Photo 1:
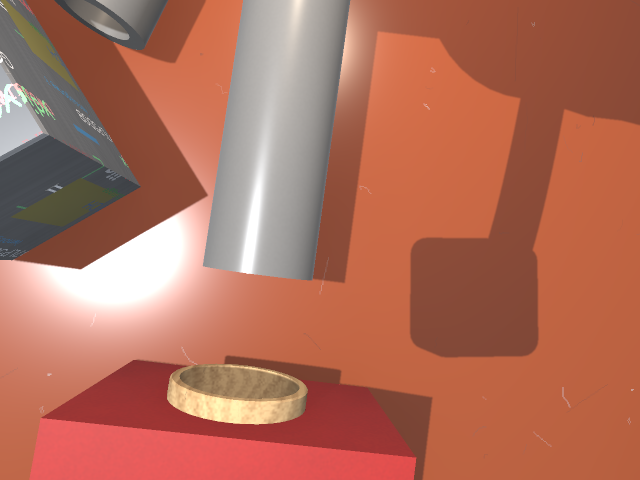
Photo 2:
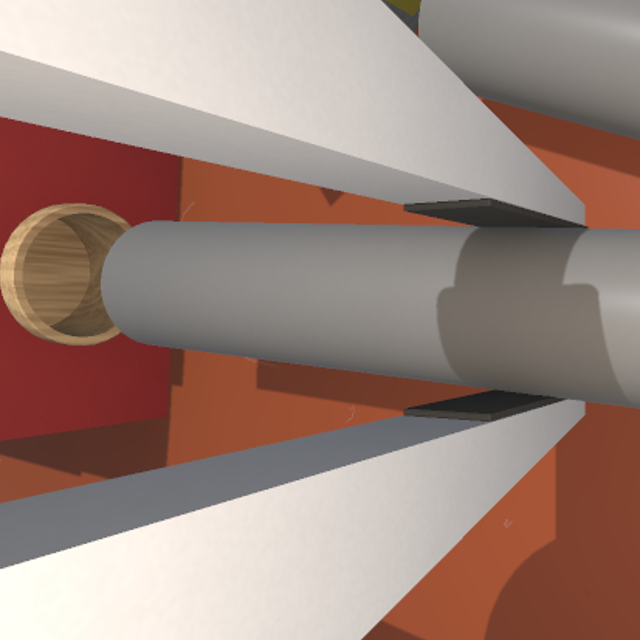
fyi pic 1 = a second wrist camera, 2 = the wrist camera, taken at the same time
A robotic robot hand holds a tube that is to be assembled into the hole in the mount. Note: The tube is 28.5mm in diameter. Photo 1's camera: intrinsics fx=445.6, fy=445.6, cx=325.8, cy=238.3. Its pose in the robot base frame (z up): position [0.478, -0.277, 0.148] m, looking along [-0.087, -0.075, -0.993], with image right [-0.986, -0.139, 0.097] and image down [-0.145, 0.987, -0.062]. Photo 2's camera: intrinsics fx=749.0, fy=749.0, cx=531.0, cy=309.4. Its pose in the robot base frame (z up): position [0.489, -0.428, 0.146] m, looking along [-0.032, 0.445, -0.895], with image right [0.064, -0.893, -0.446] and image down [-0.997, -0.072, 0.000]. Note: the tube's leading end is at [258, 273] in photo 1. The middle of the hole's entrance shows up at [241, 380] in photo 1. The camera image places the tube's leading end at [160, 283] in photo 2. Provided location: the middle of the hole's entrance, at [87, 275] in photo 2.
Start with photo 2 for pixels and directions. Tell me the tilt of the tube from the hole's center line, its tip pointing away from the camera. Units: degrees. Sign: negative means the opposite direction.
0
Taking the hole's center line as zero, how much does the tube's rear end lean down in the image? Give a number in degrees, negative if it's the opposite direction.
0
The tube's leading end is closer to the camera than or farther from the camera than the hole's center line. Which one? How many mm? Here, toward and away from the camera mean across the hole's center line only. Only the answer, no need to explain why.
closer, 0.8 mm
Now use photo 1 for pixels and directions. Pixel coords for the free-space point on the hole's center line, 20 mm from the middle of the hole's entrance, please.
[252, 302]
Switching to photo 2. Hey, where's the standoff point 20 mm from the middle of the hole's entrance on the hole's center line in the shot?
[140, 279]
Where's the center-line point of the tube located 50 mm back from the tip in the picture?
[327, 295]
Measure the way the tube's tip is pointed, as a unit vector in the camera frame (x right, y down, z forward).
[-0.89, -0.06, 0.45]
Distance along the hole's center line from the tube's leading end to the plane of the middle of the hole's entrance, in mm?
27.9 mm
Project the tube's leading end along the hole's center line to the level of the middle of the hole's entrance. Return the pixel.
[84, 276]
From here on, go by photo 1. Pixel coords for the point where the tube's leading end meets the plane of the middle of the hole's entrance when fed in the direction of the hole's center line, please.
[242, 381]
